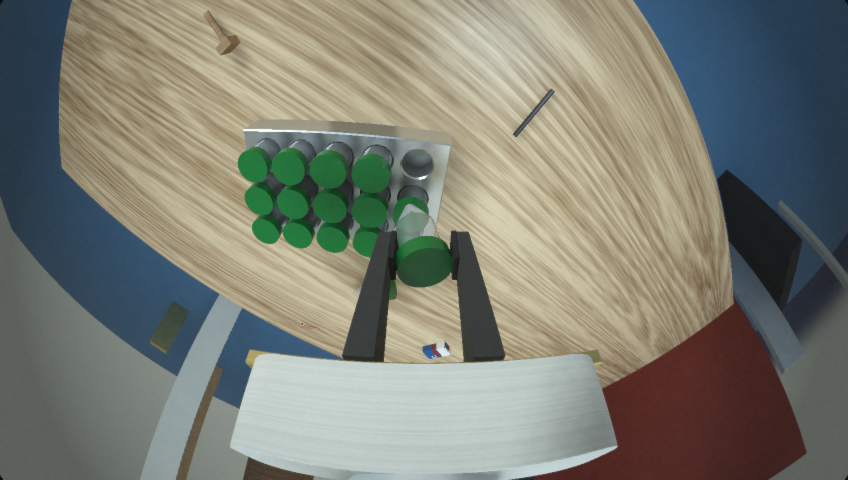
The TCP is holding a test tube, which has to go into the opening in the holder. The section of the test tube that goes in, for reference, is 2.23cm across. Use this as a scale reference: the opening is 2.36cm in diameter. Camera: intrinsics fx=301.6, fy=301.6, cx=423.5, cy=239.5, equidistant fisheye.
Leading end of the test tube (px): (409, 207)
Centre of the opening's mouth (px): (417, 164)
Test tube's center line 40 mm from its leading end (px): (422, 255)
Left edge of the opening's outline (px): (401, 162)
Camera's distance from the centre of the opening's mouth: 23.0 cm
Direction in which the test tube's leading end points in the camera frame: [-0.19, -0.66, 0.73]
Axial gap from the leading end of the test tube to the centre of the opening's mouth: 61 mm
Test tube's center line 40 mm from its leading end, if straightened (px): (404, 253)
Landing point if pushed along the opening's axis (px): (415, 164)

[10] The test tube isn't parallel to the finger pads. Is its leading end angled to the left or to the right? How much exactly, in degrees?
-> Left, 11°

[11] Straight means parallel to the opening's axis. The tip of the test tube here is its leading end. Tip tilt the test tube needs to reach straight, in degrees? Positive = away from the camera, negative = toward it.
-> +2°

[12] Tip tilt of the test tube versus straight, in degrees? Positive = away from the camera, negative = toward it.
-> -2°

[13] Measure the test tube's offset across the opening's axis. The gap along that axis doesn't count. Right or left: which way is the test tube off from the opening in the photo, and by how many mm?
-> Left, 1 mm

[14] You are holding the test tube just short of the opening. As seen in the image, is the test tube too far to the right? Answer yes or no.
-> No

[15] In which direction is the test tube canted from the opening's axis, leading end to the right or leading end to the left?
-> Left
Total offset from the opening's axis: 2 mm
